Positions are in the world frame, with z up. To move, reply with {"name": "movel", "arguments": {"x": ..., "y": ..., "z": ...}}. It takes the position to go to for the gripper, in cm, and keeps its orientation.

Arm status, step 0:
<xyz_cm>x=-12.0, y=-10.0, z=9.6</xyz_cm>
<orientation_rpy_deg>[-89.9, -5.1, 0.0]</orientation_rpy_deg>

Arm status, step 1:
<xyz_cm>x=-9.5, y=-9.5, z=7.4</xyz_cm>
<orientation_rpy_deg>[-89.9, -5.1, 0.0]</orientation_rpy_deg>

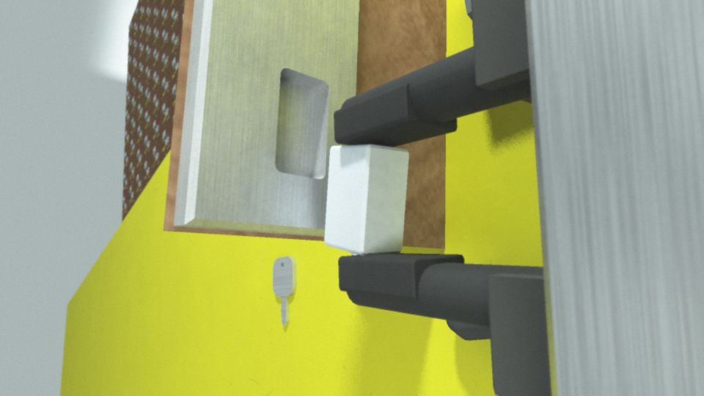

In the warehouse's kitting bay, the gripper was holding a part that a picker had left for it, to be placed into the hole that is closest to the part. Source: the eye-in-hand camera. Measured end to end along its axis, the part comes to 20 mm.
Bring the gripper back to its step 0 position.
{"name": "movel", "arguments": {"x": -12.0, "y": -10.0, "z": 9.6}}
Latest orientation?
[-89.9, -5.1, 0.0]
